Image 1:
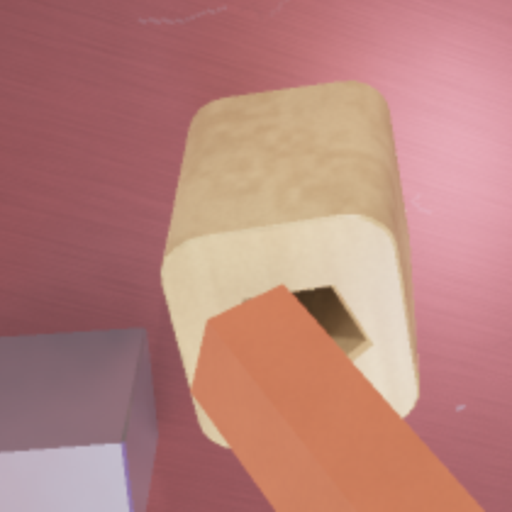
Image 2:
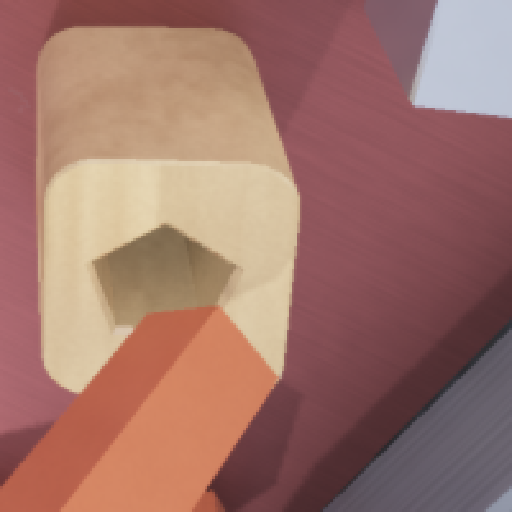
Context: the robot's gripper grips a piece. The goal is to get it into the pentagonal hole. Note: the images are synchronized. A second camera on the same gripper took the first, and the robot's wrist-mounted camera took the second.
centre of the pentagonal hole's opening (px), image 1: (298, 338)
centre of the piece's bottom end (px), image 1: (250, 344)
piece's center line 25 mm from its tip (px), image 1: (354, 474)
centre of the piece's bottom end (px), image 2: (207, 362)
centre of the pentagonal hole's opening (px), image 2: (162, 286)
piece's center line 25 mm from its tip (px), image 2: (113, 489)
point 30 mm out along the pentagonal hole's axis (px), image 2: (194, 482)
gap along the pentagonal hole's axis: 6.1 mm
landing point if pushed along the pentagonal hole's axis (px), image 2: (200, 326)
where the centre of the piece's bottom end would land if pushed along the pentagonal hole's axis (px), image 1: (253, 310)
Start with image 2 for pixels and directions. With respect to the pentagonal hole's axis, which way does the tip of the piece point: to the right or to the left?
right
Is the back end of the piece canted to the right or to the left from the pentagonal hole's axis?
left
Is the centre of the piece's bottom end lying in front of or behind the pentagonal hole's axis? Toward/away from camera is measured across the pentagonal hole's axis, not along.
behind
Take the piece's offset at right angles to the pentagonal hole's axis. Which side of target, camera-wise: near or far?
Far.
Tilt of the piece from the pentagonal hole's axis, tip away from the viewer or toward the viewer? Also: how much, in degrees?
away, 10°
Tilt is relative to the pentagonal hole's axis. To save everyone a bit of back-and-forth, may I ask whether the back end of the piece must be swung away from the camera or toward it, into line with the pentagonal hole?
Away
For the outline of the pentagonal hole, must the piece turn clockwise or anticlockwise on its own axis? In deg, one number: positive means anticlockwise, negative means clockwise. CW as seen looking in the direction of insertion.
5
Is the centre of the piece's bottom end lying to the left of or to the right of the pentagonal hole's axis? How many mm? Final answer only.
right, 3.7 mm
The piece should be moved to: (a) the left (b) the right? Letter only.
a
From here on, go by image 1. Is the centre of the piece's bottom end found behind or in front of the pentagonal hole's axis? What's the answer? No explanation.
in front
